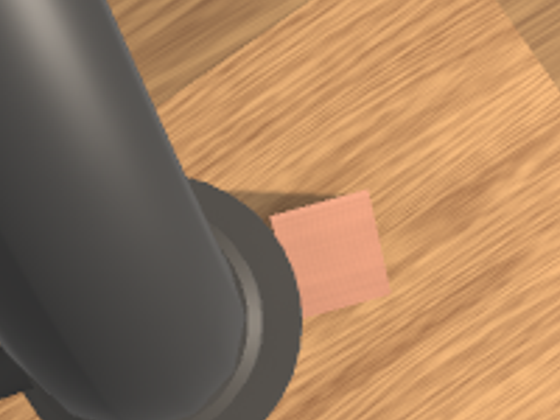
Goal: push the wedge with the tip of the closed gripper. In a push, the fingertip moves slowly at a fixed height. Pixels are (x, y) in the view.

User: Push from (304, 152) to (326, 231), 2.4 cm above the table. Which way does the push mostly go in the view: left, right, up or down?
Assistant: down

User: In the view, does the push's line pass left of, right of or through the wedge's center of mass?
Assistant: Through it

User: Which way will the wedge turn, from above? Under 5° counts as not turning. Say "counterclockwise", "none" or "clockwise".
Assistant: none
